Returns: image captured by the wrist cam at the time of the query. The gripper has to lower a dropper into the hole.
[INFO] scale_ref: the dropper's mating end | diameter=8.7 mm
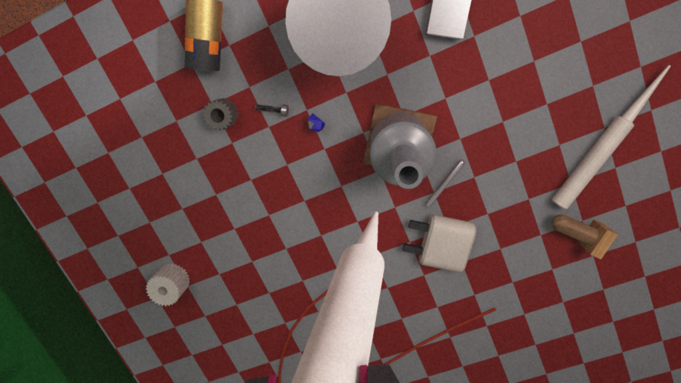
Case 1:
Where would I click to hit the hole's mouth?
(408, 175)

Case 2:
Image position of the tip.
(376, 213)

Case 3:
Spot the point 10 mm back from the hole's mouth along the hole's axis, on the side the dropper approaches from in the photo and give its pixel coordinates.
(410, 180)

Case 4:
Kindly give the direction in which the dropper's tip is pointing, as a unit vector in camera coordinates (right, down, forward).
[0.17, -0.29, 0.94]

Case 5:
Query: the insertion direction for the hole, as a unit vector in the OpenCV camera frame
[0.07, -0.31, 0.95]

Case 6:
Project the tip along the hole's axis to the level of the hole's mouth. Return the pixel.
(375, 165)

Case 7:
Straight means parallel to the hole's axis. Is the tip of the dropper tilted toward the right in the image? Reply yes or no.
yes

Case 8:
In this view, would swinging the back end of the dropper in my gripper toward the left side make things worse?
Yes

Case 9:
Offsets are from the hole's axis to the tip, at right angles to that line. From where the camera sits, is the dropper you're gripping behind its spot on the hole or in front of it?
In front

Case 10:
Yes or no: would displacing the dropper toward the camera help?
No

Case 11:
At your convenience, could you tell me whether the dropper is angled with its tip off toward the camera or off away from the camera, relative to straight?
Away

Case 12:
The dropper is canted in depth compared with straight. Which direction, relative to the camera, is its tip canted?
Away from the camera
